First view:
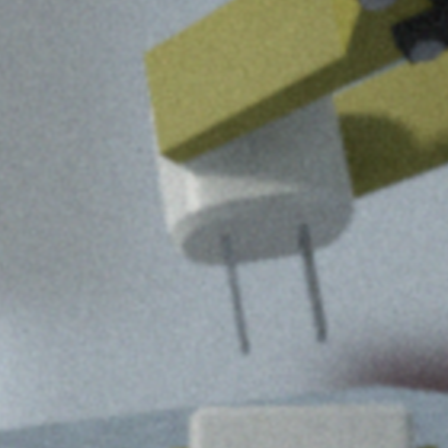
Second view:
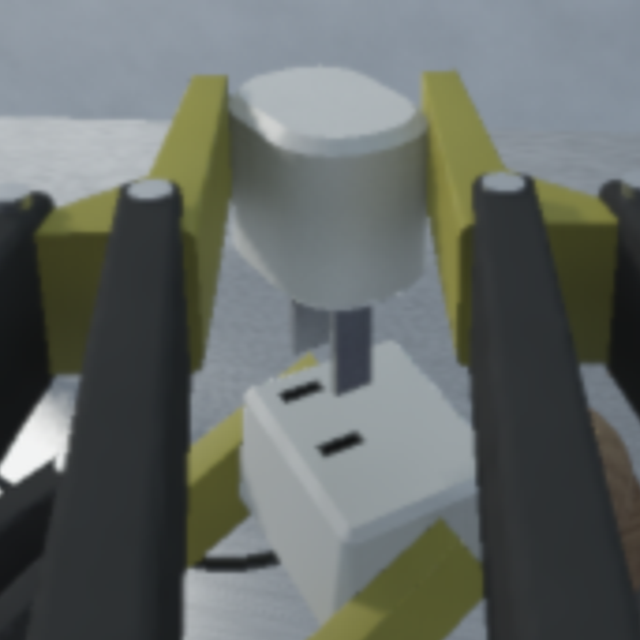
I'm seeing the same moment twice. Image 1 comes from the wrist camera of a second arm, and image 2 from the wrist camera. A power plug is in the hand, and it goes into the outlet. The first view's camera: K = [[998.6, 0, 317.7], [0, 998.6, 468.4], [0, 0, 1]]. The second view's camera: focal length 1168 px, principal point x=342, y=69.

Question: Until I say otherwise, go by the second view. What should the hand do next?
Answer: Swing the power plug's back end 5° right and 8° to the near side, pivoting on its tip. Move the power plug 0.8 mm left and 2.1 mm to the far side. Then push it straight in.

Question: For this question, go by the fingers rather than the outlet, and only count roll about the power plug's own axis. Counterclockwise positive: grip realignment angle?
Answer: -30°

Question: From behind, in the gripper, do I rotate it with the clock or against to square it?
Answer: with
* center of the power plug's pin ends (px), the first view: x=283, y=343
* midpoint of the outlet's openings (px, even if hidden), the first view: x=270, y=416
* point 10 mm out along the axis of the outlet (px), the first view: x=270, y=357
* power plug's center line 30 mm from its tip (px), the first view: x=253, y=174
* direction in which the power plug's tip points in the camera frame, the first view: [0.17, 0.97, -0.18]
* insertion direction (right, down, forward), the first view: [0.01, 0.98, -0.19]
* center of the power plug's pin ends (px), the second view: x=330, y=368
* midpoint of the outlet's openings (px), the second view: x=320, y=417
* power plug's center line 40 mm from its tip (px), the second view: x=325, y=126
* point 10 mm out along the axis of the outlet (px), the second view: x=325, y=369
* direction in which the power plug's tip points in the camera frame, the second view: [0.01, 0.94, 0.34]
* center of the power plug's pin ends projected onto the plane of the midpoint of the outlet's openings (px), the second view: x=324, y=427
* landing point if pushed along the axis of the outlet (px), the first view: x=284, y=415

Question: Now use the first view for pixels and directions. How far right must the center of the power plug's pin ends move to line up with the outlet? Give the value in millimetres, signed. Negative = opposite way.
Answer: -2.2

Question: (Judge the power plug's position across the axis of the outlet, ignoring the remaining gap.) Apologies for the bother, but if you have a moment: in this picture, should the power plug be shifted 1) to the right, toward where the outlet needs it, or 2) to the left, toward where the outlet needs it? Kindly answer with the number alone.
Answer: 2
